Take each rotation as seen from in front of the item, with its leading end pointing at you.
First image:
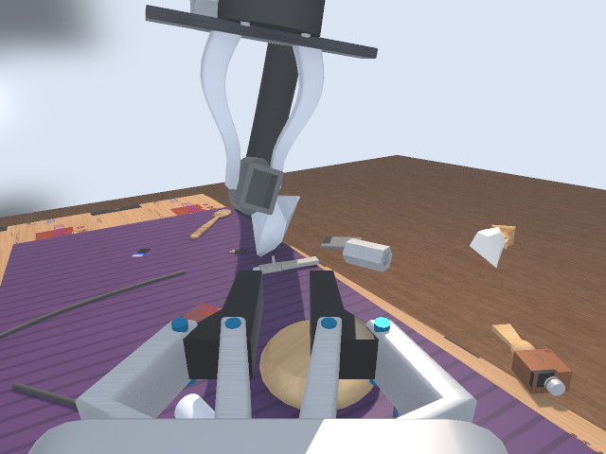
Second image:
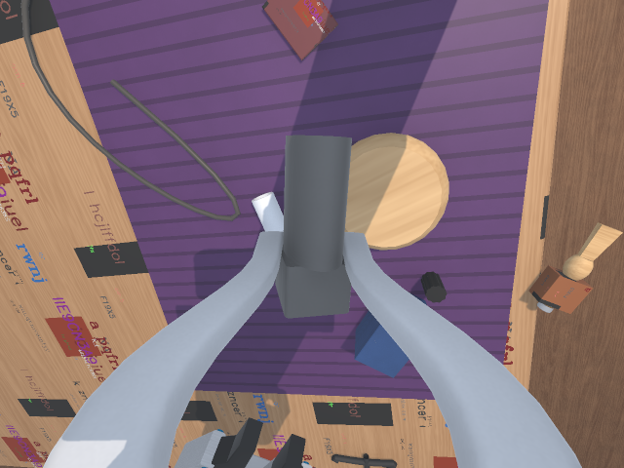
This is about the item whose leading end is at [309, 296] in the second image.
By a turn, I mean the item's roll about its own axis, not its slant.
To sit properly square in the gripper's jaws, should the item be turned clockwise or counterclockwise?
Counterclockwise
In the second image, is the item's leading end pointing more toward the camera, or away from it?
Away
